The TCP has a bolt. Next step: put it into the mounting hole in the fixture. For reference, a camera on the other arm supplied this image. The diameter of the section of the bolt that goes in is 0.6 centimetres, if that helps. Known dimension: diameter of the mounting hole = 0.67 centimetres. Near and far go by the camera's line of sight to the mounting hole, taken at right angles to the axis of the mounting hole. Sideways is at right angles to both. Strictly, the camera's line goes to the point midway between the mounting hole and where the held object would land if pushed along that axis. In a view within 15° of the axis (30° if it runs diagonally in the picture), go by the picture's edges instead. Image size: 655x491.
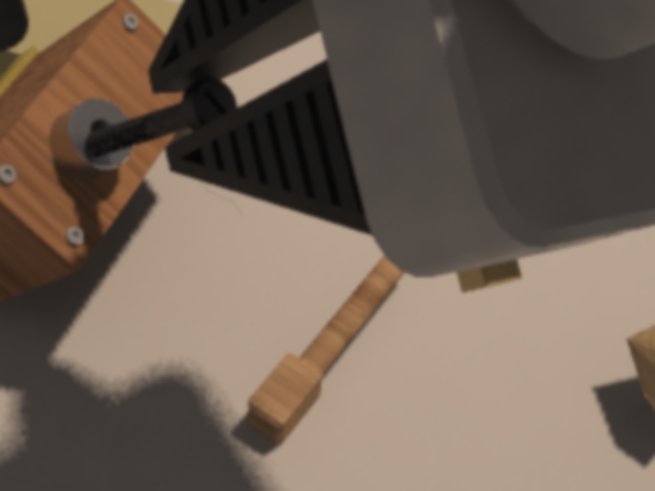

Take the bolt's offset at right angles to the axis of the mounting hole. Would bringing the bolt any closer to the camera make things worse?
Yes
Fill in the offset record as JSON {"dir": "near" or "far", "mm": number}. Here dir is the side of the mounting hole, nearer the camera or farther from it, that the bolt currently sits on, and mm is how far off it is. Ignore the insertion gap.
{"dir": "near", "mm": 3.5}
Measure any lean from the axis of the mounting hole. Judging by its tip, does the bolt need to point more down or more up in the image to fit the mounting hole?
down
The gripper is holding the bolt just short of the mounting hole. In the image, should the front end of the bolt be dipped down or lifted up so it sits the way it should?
down
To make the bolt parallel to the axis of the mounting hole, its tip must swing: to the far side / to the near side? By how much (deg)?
0°
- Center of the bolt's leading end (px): [95, 144]
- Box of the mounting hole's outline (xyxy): [89, 118, 115, 146]
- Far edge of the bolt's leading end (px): [105, 139]
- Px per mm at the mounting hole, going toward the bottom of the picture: 4.4
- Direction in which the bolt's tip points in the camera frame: [-0.68, 0.19, 0.71]
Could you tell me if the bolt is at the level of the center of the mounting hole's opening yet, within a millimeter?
Yes
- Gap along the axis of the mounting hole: 0.4 mm
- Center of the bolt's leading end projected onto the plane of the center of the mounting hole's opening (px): [94, 144]
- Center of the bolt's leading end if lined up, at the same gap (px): [103, 132]
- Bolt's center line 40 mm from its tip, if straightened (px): [195, 90]
